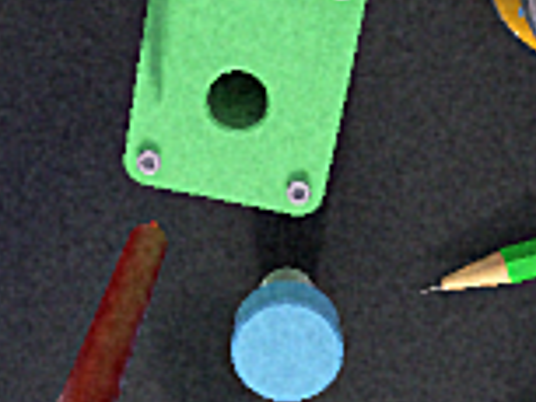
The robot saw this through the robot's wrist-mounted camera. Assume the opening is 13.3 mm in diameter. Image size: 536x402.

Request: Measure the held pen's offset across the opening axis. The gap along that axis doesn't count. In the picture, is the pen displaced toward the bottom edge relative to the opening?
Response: Yes

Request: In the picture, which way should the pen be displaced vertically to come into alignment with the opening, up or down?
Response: Up

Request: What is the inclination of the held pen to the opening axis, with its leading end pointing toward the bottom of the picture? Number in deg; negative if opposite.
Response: 0

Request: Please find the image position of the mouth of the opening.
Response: (237, 100)

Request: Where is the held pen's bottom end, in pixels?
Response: (155, 222)

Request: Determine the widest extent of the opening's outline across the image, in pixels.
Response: 62 px

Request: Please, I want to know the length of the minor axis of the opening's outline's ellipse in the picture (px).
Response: 59 px

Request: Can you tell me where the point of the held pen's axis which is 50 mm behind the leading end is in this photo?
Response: (121, 312)

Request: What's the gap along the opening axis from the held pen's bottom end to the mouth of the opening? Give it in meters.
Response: Can't tell exactly when looking along the axis: about 0.0020 to 0.0260 m. A side view would help.

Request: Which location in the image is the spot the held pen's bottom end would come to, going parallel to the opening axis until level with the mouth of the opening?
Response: (162, 203)

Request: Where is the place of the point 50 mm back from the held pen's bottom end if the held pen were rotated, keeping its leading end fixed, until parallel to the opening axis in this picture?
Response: (123, 312)
